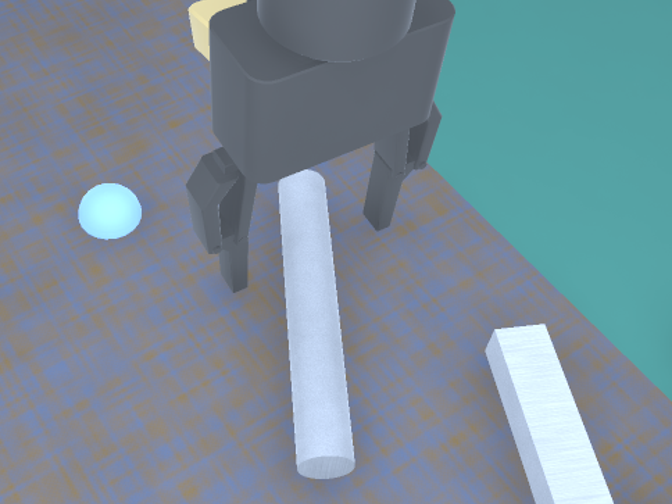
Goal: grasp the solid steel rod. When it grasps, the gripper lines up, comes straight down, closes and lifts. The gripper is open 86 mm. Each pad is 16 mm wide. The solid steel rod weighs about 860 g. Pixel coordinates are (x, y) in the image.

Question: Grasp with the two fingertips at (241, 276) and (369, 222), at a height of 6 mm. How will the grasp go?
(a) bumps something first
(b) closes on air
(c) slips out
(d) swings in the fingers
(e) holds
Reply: d
